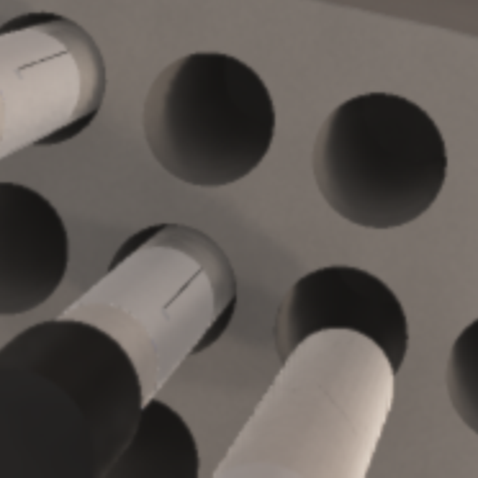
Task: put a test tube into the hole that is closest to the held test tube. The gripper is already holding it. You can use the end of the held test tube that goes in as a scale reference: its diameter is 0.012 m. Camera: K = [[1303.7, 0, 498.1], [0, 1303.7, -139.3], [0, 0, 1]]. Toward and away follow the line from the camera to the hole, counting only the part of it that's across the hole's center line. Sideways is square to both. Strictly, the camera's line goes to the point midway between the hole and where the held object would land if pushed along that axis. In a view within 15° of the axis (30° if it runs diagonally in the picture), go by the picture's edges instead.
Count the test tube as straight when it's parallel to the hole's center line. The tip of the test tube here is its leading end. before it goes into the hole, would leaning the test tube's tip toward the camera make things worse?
no
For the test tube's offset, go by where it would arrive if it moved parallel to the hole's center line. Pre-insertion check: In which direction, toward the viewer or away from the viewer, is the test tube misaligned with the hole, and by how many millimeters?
Away from the viewer, 2.1 mm
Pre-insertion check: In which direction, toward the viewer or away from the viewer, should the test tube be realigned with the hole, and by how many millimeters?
Toward the viewer, 2.1 mm
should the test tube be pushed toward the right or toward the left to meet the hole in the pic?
toward the left
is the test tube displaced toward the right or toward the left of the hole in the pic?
toward the right
